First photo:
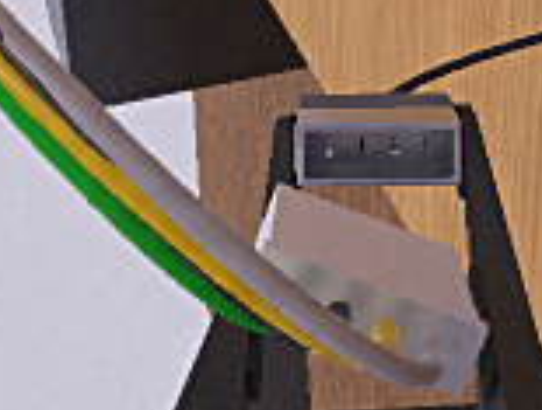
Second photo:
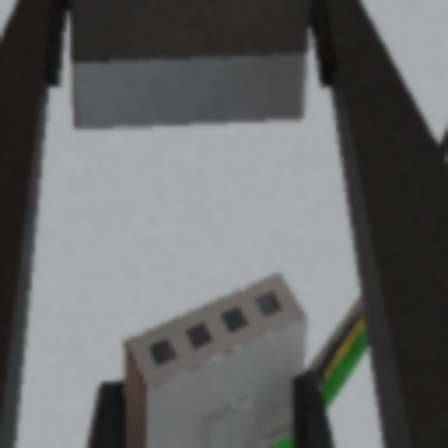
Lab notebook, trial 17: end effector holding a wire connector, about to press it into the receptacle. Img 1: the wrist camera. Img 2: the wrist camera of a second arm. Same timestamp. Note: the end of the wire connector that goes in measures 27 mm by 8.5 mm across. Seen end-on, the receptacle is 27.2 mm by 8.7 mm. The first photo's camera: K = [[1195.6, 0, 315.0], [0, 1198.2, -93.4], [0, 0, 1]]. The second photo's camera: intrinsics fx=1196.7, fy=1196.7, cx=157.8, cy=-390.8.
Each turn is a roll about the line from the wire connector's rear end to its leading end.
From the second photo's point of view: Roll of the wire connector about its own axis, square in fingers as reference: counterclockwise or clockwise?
counterclockwise
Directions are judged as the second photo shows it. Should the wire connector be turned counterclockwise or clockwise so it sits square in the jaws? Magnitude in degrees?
22 deg clockwise
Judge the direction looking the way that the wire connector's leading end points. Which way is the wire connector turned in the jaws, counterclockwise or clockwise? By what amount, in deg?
22 deg clockwise
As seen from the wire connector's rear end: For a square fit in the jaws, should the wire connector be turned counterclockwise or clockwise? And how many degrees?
22 deg counterclockwise
